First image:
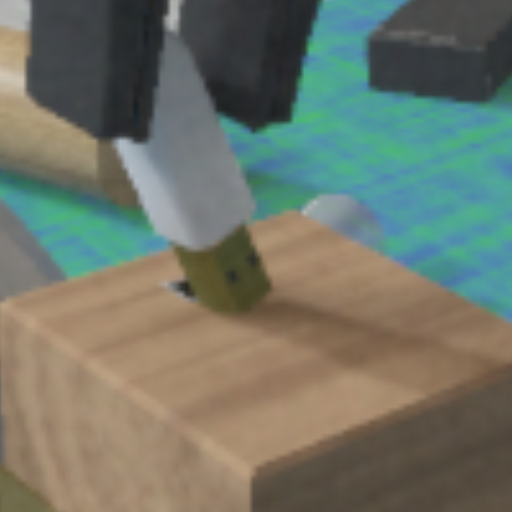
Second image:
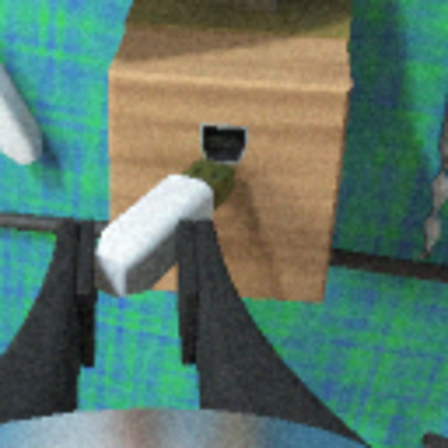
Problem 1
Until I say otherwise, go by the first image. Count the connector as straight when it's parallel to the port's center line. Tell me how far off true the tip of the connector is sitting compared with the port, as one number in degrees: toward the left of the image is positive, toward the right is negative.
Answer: -20°
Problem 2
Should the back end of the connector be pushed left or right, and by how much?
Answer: Right, 20°
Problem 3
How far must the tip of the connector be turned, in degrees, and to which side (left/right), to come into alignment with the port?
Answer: 20 degrees, left
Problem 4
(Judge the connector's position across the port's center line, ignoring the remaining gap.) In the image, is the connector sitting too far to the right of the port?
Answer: Yes
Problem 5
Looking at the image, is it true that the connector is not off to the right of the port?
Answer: No
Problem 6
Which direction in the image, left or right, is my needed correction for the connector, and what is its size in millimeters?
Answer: Left, 3.4 mm
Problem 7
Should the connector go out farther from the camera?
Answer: Yes
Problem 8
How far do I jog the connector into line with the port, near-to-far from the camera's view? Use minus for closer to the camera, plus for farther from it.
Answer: +6.1 mm
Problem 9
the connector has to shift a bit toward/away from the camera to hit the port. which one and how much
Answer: away, 6.1 mm
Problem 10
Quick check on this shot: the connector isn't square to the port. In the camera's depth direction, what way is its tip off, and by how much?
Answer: Away from the camera, 10°
